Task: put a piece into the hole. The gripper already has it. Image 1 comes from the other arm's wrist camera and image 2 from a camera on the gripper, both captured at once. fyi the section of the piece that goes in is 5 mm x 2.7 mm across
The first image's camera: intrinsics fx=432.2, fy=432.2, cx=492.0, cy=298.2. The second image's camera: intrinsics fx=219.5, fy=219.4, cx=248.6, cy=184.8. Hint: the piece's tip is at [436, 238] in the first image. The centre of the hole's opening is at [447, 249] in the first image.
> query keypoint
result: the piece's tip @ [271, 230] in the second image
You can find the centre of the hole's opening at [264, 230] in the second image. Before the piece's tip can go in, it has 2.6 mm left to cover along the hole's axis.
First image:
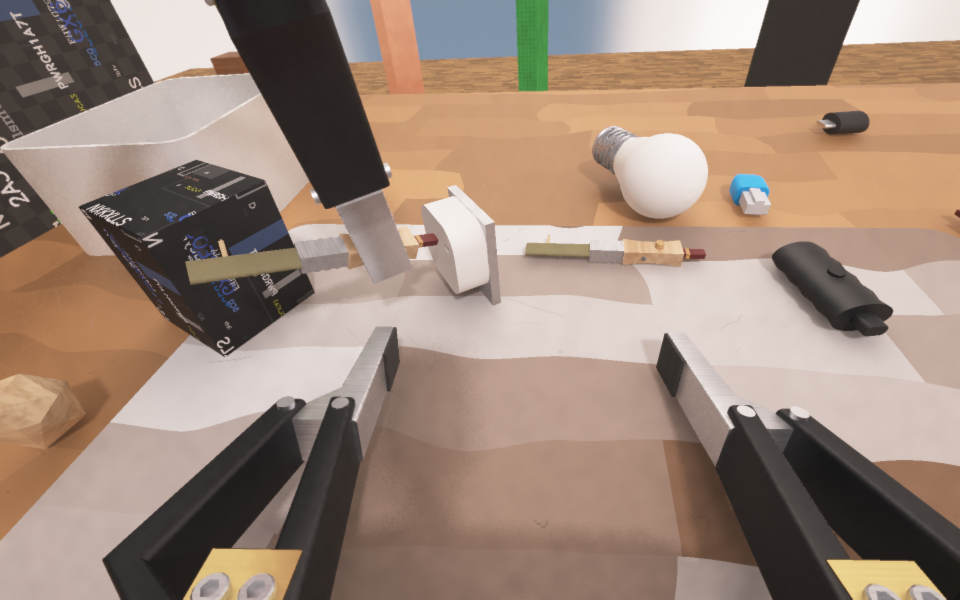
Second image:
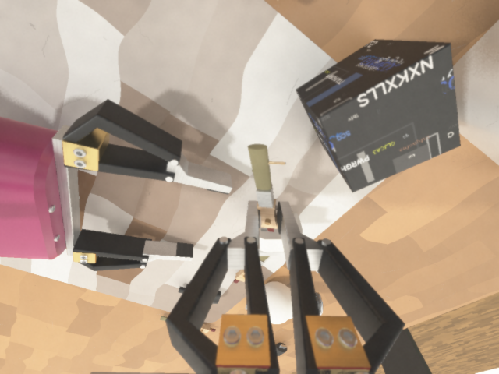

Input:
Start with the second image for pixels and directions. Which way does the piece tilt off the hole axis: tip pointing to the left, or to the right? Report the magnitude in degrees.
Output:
6° right
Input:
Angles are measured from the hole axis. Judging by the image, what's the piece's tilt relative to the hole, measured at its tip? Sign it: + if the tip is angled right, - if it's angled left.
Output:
6°
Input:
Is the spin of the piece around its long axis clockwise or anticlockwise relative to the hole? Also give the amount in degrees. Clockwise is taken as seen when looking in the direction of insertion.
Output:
Can't tell exactly from this view: probably between 31° clockwise and 0°. A closer look or another angle would help.
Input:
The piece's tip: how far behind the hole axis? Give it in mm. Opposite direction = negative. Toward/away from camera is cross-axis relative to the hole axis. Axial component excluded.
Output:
-3
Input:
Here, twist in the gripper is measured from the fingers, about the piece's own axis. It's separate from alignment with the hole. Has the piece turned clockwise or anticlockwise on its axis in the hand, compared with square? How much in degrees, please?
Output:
Can't tell exactly from this view: somewhere between 25° clockwise and 6° anticlockwise. I'd look again from closer, or from another side.
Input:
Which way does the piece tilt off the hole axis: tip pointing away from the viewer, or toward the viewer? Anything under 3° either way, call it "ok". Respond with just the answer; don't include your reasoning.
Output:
away
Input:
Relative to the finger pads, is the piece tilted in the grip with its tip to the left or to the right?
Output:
right
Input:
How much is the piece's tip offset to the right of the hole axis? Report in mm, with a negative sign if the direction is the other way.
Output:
+6
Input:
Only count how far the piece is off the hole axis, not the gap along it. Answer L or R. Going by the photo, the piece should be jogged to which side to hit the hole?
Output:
L
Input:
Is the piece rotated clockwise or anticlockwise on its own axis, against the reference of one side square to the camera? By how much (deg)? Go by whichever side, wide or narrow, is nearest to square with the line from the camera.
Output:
Unclear from this view: probably between 59° clockwise and 5° clockwise. I'd look again from closer, or from another side.
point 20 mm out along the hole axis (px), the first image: [402, 263]
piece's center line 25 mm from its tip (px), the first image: [380, 246]
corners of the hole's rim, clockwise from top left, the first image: [444, 242], [449, 248], [450, 255], [445, 249]
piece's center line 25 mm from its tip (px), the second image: [268, 214]
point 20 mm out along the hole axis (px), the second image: [264, 212]
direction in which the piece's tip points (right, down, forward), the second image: [0.15, 0.64, 0.76]
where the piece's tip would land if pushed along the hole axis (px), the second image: [271, 232]
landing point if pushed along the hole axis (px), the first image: [441, 237]
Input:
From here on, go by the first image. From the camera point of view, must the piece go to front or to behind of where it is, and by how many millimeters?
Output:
To front, 3 mm
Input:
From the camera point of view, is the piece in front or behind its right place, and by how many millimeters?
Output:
Behind, 3 mm
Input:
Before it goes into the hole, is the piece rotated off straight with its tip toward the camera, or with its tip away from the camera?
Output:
It's rotated with its tip away from the camera.
